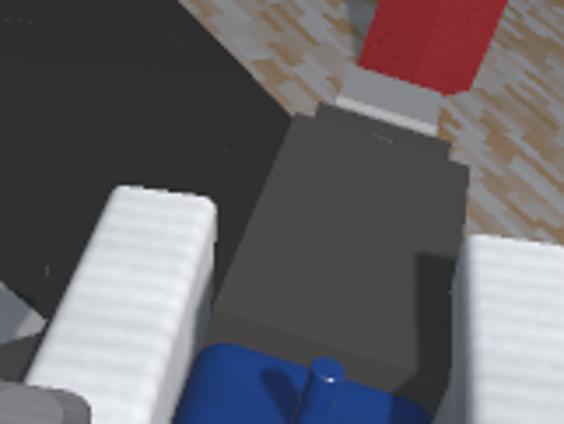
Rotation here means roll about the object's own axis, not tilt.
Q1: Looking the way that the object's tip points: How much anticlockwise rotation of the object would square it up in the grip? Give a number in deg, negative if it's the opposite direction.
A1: 8.6
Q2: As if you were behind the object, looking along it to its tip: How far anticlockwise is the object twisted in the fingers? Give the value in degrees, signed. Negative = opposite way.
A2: -8.6
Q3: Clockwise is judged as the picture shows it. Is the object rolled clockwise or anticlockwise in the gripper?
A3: clockwise
